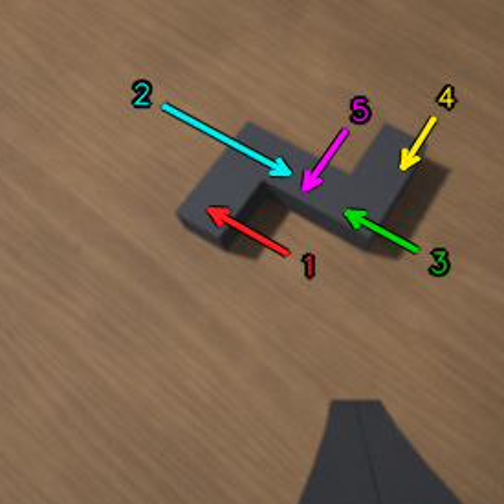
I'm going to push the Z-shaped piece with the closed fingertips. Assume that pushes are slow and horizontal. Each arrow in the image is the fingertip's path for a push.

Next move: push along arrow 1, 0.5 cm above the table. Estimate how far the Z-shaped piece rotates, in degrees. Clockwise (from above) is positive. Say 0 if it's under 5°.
17
